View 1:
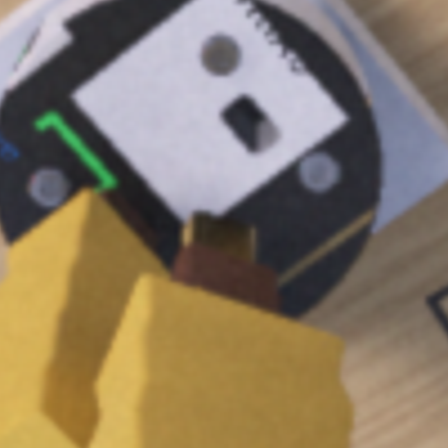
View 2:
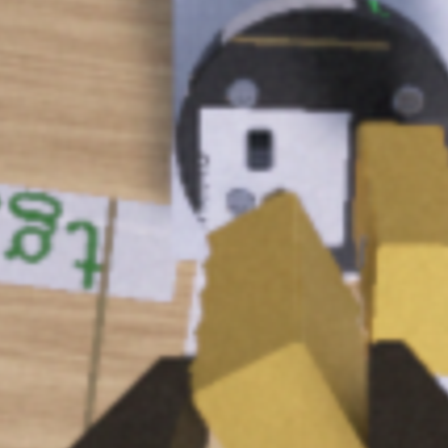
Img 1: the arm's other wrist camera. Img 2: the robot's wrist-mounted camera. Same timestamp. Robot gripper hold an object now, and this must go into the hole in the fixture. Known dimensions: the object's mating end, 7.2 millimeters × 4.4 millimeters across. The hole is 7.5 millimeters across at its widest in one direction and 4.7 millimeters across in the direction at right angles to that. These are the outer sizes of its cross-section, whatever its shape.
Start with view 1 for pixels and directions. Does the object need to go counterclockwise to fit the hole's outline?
No
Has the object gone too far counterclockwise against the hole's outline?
Yes
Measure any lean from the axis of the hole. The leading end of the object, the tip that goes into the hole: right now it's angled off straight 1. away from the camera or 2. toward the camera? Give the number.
2
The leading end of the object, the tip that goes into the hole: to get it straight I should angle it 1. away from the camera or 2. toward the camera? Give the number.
1
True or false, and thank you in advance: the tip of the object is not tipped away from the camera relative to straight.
True
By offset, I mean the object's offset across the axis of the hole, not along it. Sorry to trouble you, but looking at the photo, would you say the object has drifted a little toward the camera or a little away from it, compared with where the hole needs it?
away
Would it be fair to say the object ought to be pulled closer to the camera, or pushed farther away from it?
pulled
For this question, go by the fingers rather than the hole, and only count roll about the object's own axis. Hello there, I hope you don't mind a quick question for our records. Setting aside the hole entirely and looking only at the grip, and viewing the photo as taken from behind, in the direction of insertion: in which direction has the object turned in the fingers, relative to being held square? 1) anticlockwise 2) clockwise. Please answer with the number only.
1
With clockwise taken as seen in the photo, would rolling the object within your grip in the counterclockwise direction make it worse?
Yes
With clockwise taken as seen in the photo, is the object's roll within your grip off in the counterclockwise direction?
Yes
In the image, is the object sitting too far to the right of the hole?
No
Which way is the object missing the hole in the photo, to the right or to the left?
It's missing it to the left.
